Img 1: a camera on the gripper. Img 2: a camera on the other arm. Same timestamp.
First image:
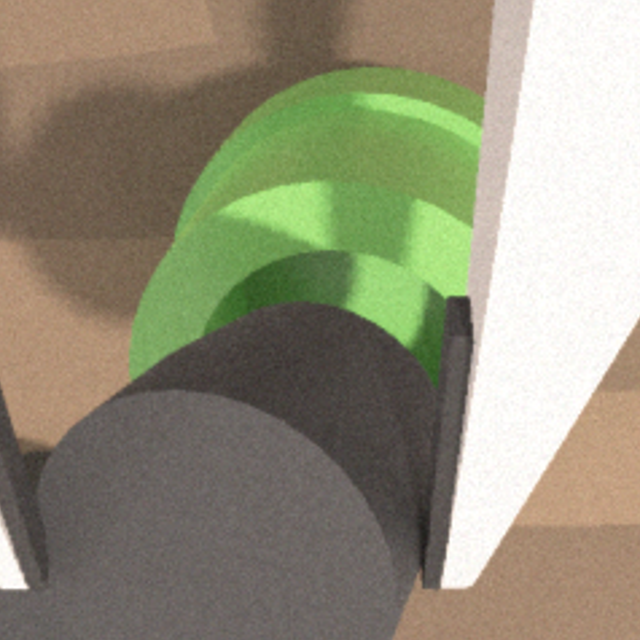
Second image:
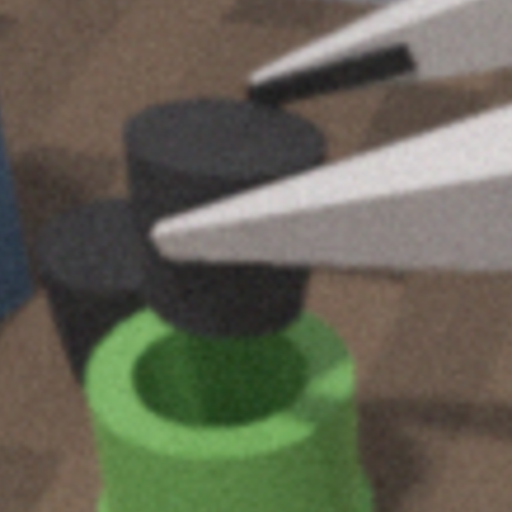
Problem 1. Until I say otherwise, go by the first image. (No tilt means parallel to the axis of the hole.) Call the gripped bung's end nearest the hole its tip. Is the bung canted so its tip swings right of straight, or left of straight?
Right
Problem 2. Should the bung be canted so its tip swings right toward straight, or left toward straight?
Left
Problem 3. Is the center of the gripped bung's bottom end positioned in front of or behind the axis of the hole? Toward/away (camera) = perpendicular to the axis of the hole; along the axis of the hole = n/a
in front
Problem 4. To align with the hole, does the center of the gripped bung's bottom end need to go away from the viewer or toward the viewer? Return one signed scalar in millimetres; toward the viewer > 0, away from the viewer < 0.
-2.1
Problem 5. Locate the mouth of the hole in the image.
(338, 386)
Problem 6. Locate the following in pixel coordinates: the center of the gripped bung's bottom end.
(317, 427)
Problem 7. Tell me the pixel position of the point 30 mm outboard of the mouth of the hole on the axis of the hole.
(288, 545)
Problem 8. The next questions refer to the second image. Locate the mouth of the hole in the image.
(220, 373)
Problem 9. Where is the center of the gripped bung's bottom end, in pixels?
(225, 303)
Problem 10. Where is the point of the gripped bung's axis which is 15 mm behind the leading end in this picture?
(225, 207)
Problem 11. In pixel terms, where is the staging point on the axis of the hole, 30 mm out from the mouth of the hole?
(201, 201)
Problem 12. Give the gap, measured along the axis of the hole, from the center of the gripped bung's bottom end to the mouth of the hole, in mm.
13.2
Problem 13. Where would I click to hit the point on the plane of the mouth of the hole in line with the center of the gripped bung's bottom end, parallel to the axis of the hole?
(233, 375)
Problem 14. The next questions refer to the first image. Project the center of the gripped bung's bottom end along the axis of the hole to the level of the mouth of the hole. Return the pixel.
(336, 366)
